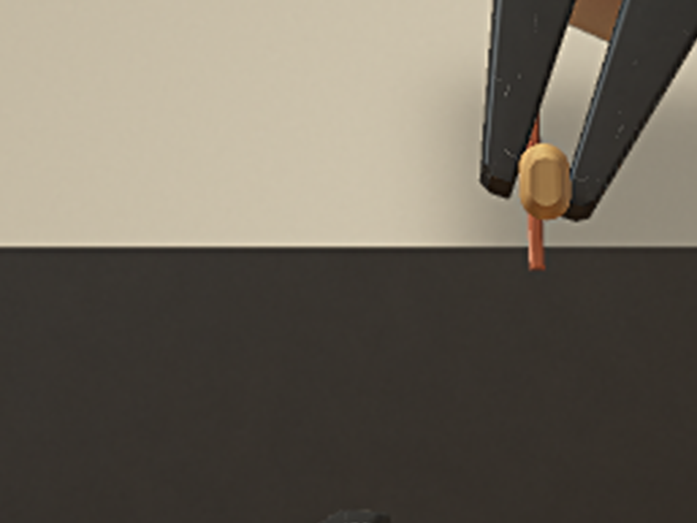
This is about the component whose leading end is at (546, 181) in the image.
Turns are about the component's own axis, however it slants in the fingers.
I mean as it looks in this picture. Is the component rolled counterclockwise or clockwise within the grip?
Counterclockwise
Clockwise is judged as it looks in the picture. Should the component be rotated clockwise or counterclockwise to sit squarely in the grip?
Clockwise
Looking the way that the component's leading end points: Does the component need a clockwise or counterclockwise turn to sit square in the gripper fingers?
Counterclockwise
